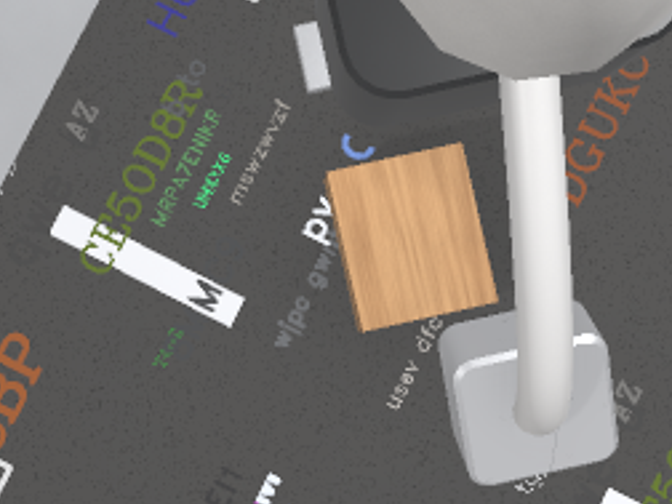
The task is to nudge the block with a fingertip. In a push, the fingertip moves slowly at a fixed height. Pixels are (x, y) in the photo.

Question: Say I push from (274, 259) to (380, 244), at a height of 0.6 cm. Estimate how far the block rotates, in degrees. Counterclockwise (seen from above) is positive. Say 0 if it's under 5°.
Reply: 0
